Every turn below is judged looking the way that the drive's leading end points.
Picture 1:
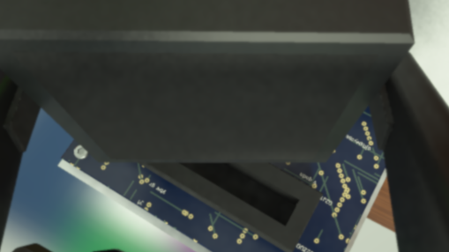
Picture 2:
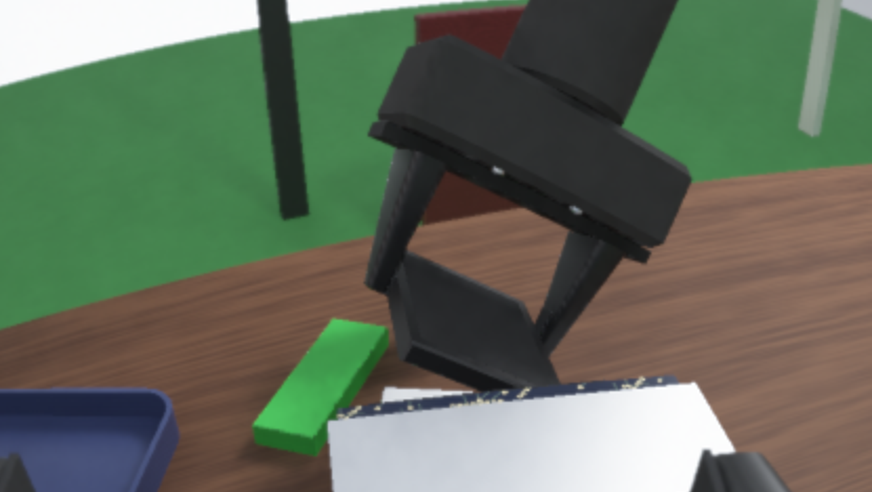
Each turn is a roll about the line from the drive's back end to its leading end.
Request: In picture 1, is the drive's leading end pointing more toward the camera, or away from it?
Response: away
